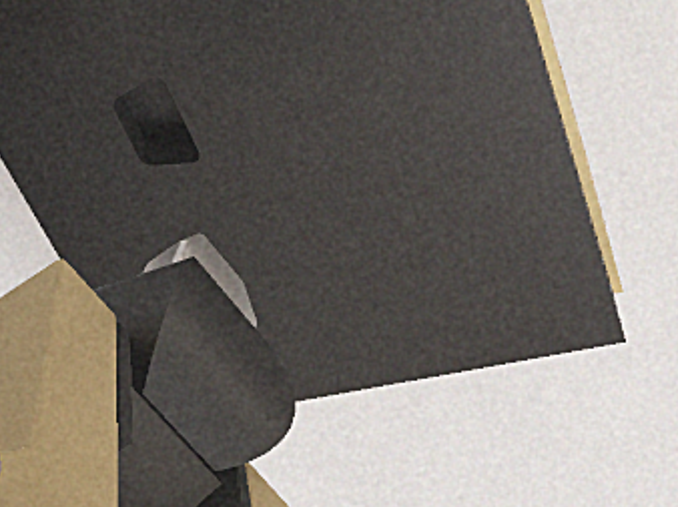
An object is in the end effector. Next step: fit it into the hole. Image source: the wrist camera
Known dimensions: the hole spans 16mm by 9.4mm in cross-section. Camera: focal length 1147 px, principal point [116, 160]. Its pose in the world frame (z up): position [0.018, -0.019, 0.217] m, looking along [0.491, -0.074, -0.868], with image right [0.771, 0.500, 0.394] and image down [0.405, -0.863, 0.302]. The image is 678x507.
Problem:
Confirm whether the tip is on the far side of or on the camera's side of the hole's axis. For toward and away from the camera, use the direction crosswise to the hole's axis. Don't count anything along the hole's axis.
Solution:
camera's side

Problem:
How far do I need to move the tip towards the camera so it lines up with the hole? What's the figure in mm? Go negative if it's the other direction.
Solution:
-7.2

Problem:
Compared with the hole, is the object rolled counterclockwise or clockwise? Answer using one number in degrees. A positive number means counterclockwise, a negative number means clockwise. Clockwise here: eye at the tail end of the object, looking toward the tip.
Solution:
13

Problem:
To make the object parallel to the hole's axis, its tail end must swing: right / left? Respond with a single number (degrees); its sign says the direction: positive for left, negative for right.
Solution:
-8

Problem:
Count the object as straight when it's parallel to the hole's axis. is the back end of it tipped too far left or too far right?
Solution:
left

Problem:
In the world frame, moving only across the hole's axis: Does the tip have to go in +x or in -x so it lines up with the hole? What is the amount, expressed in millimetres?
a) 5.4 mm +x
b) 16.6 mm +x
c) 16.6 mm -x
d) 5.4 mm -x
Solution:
d

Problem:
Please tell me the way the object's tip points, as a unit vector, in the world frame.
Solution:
[0.34, 0.66, -0.67]

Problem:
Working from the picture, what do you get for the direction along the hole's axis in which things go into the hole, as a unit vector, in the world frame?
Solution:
[0.30, 0.52, -0.80]

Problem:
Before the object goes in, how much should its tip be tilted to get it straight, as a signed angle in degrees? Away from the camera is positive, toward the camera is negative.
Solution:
+8°

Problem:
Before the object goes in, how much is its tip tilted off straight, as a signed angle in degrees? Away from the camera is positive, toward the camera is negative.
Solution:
-8°

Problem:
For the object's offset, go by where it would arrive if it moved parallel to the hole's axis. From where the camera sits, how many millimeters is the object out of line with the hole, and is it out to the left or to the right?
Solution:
11.1 mm, to the right

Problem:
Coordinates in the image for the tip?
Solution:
[207, 264]

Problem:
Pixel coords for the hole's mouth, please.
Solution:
[154, 126]

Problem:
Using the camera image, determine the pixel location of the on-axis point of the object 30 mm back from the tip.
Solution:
[128, 466]

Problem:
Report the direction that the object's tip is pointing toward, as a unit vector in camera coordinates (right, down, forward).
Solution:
[0.33, -0.63, 0.70]

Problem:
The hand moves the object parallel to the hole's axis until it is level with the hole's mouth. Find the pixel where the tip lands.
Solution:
[236, 103]
